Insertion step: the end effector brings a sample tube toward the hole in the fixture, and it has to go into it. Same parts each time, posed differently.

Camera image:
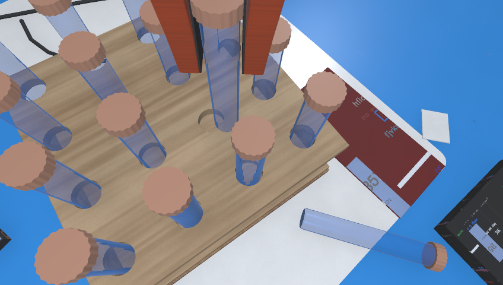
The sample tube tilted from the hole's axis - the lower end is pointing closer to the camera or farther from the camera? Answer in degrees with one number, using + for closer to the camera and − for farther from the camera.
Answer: -1.2

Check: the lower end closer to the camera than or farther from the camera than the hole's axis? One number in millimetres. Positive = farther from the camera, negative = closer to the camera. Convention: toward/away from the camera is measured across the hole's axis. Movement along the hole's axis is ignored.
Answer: -2

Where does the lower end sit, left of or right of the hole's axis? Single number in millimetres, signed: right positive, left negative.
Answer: 10
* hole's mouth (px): [211, 120]

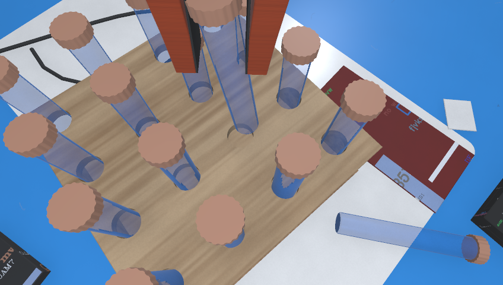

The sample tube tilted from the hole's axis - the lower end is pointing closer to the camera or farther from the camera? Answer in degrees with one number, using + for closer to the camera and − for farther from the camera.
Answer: 1.5

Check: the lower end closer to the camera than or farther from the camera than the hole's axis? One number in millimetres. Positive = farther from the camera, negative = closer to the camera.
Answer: 7

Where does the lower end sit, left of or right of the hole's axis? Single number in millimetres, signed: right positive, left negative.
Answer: 5
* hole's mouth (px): [240, 135]

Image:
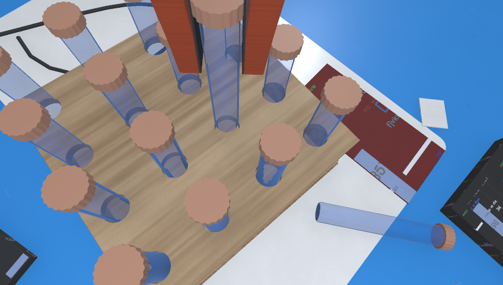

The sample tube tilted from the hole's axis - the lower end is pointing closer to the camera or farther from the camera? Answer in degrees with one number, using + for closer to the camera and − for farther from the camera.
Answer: 0.0

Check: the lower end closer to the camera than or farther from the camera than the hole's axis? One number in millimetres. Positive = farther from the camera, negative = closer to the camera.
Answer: 0

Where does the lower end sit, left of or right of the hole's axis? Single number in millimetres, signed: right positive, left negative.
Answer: 0
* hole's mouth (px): [227, 126]

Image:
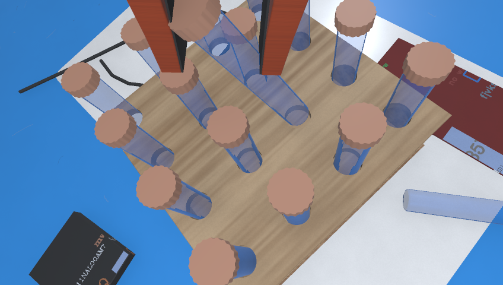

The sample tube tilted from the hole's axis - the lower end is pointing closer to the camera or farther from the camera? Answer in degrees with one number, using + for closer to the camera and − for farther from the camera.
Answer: -0.1

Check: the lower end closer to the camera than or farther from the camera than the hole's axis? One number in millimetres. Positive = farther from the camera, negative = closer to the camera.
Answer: -2
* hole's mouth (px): [297, 116]

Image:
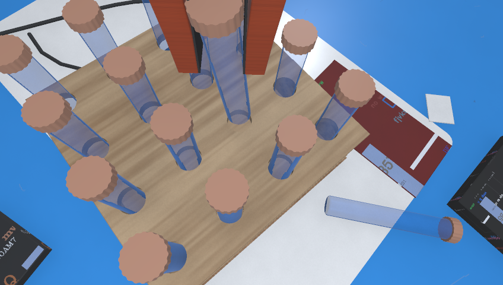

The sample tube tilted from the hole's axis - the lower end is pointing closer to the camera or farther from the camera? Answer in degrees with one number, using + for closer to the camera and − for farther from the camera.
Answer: -5.0

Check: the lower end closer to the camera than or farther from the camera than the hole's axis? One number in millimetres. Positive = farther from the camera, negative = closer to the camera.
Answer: 0

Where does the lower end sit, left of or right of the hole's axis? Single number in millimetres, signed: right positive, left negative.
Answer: 0
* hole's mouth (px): [239, 120]

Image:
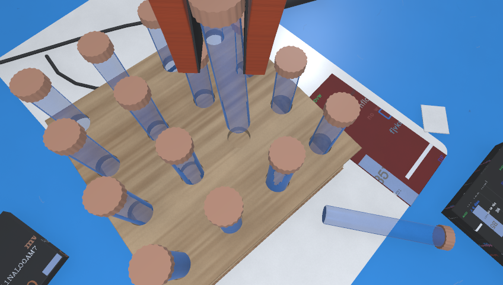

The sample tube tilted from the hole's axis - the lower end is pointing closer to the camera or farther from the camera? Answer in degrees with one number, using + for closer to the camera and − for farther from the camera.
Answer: 0.7

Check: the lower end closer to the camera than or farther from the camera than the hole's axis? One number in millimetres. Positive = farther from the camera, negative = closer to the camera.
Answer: -2

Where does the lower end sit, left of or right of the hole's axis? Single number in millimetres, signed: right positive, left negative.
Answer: 0
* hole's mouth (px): [238, 137]

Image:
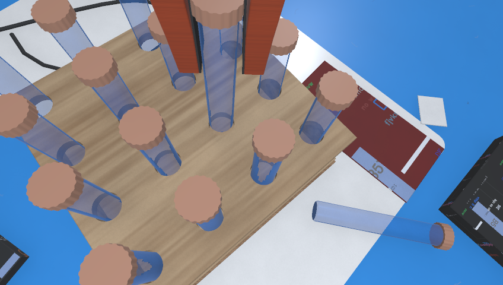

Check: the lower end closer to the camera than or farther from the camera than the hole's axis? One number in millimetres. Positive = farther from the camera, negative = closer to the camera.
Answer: 0

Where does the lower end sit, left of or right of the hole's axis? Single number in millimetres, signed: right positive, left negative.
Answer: 0
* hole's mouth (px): [221, 123]

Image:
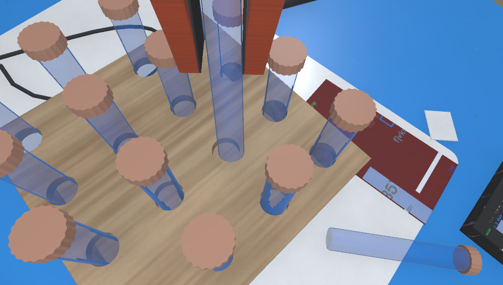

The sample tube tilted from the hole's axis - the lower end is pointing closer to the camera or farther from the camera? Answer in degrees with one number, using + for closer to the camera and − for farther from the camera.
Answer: 18.1

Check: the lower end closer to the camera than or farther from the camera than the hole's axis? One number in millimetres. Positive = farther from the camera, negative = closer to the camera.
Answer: -3

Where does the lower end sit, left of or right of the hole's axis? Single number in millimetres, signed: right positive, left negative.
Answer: 3
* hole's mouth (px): [225, 150]
